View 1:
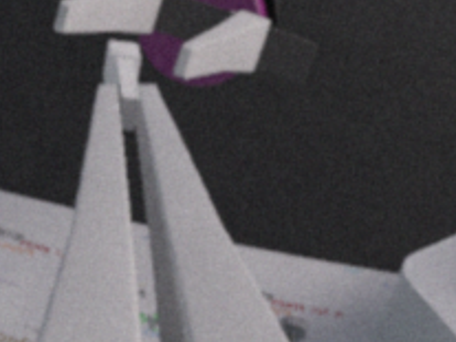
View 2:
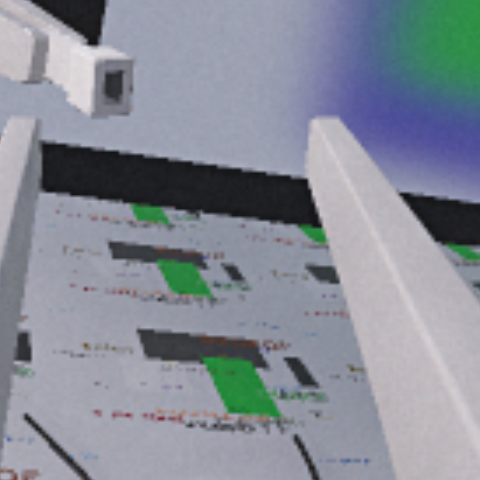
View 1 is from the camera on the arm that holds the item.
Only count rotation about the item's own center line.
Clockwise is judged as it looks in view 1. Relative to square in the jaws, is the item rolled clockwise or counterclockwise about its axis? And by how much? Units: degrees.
Clockwise, 7°
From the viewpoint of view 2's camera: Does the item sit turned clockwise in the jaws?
No
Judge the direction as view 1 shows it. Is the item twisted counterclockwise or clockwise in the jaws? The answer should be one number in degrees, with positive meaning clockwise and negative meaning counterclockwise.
7
